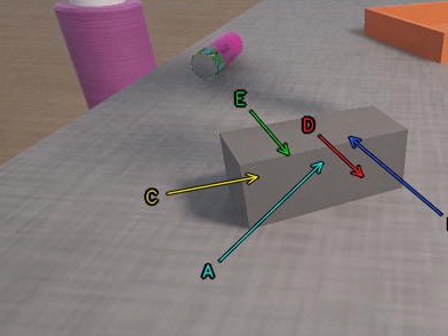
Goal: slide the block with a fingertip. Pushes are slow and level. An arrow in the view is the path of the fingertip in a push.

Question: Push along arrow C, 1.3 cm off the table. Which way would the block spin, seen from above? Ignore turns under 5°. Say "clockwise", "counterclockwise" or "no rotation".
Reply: no rotation
